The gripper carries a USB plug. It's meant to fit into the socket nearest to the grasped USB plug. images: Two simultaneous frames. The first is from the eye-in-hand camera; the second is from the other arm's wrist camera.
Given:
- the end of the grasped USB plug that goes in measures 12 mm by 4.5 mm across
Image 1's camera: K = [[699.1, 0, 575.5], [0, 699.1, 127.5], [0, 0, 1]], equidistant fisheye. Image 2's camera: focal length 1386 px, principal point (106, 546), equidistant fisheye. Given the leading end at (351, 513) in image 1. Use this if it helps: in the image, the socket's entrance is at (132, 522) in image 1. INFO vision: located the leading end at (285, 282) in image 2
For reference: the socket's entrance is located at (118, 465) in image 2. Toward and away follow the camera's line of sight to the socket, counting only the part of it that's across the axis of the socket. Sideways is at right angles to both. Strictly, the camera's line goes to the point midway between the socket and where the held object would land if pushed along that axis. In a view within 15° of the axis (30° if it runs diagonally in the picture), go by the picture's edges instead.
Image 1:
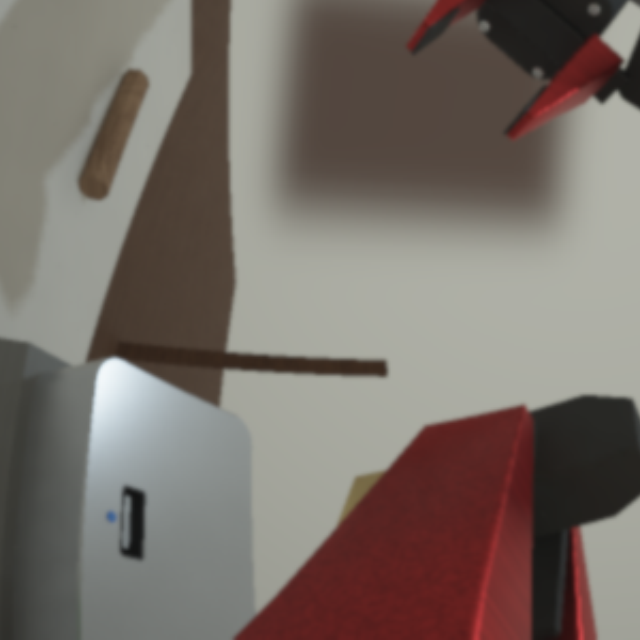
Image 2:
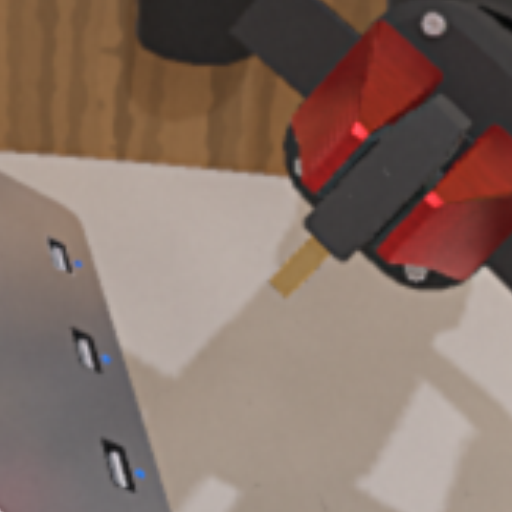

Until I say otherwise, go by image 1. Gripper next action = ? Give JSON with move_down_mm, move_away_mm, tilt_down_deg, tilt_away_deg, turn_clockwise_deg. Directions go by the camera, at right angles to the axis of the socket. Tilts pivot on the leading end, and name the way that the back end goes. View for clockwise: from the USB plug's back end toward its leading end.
{"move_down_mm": -0.6, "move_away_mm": 0.7, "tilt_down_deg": 3, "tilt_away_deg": -2, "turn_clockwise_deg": -37}
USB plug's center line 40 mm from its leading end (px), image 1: (623, 446)
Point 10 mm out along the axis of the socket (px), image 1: (169, 522)
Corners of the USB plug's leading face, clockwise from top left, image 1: (354, 475), (368, 497), (349, 553), (332, 531)
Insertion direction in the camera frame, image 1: [-0.94, 0.31, 0.12]
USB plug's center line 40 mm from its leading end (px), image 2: (441, 123)
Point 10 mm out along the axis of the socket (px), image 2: (150, 429)
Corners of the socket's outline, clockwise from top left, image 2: (102, 439), (122, 448), (134, 491), (114, 482)
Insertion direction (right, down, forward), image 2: [-0.60, 0.63, 0.50]
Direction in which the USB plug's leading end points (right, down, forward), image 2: [-0.60, 0.59, 0.55]
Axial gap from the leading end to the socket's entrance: 48.5 mm
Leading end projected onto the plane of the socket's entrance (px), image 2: (119, 463)
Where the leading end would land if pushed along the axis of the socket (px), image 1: (130, 526)
